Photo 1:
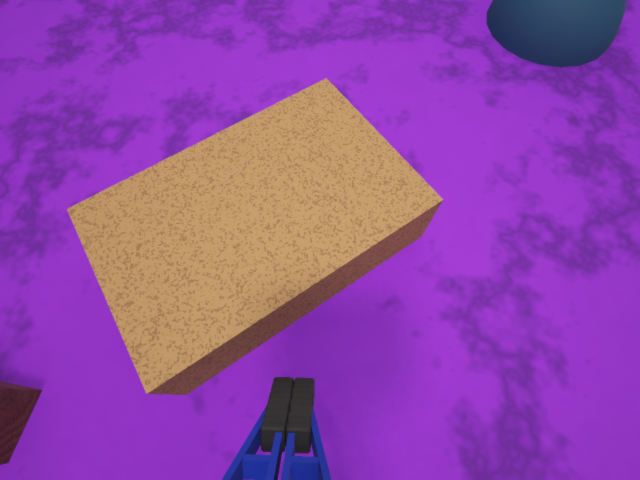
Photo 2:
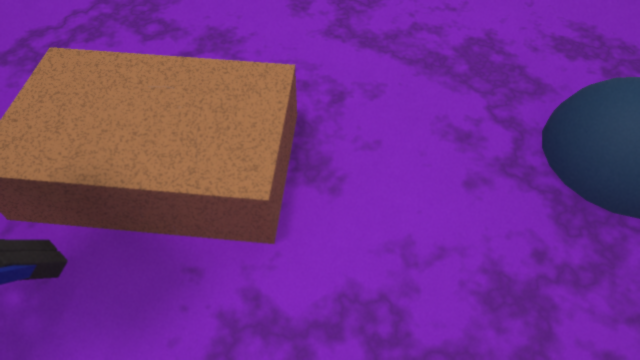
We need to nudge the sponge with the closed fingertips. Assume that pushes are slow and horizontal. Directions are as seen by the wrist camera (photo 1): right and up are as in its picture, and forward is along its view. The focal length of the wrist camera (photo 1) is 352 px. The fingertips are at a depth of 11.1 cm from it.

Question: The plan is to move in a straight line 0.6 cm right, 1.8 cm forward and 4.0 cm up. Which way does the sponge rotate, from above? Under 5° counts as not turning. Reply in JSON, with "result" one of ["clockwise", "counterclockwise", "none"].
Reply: {"result": "counterclockwise"}

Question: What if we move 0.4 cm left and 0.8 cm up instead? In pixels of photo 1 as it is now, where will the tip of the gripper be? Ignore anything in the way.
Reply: [280, 361]

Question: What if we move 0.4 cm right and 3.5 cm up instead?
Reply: [305, 276]

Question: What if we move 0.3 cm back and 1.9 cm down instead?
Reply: [293, 453]
